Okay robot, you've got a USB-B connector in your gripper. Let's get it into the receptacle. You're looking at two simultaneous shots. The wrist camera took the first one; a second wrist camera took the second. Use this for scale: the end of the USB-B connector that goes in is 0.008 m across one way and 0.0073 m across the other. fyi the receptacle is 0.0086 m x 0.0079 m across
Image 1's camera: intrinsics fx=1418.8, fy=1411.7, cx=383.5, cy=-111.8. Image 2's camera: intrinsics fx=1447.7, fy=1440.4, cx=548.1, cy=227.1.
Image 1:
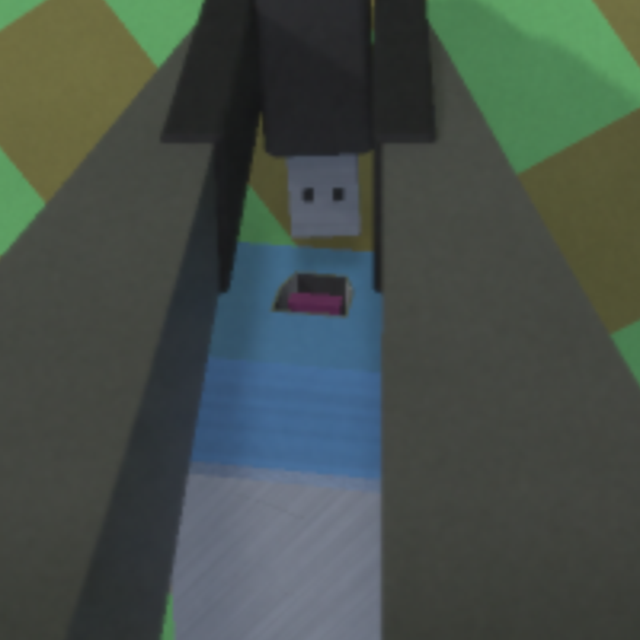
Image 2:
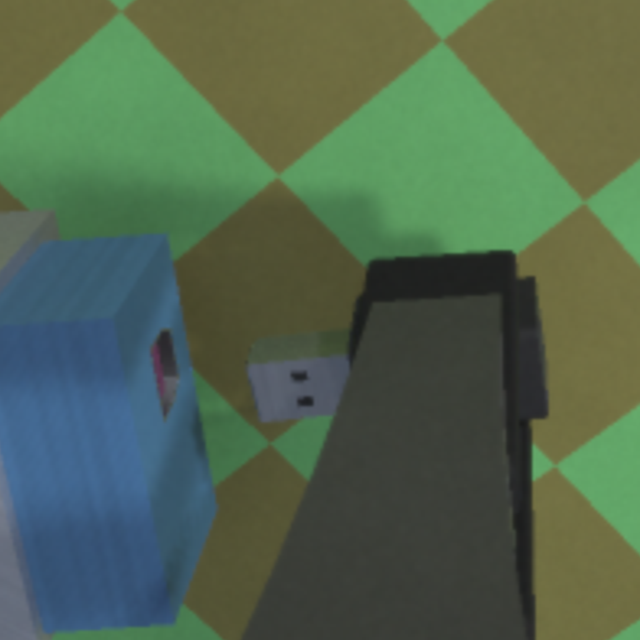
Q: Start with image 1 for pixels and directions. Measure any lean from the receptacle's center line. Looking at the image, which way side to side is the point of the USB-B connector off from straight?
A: Right
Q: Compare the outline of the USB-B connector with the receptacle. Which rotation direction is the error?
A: Counterclockwise
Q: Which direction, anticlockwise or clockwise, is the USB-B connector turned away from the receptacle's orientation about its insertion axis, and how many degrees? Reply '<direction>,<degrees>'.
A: anticlockwise,8
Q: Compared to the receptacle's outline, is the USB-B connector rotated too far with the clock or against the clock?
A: against
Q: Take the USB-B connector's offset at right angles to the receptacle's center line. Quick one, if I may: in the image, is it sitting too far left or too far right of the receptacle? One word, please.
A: right
